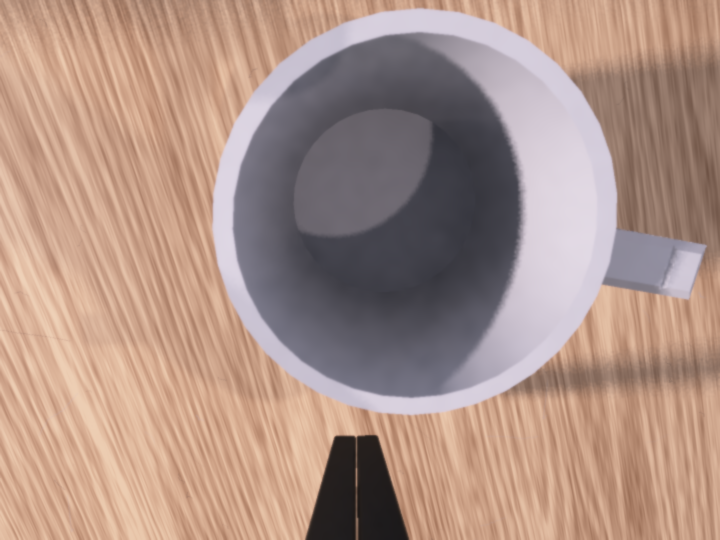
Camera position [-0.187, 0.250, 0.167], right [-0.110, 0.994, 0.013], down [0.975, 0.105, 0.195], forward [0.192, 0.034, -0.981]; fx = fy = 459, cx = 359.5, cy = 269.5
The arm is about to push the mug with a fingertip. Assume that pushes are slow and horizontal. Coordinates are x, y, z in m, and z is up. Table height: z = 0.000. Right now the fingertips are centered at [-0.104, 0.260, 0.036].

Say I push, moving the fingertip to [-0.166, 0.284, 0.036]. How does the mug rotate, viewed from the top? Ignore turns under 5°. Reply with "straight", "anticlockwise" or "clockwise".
anticlockwise

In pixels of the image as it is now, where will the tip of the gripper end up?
[458, 264]

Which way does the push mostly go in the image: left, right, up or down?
up

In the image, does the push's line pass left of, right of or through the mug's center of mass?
Right of it

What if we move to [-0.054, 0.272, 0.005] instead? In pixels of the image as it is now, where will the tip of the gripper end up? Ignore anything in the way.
[372, 519]
